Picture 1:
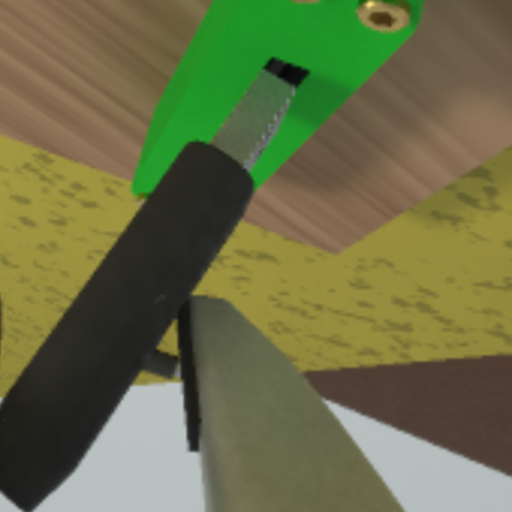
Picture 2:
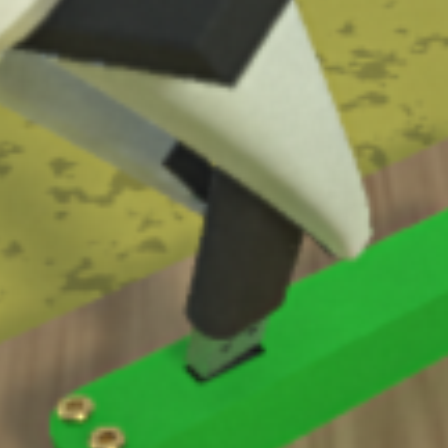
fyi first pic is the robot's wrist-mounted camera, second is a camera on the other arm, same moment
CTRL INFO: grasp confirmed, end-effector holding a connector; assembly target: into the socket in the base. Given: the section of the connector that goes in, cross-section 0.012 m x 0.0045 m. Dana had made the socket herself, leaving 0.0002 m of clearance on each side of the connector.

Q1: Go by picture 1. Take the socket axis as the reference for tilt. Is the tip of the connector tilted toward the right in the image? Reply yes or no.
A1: yes

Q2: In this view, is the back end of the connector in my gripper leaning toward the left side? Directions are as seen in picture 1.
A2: Yes

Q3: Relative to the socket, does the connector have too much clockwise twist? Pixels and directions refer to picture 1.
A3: No.
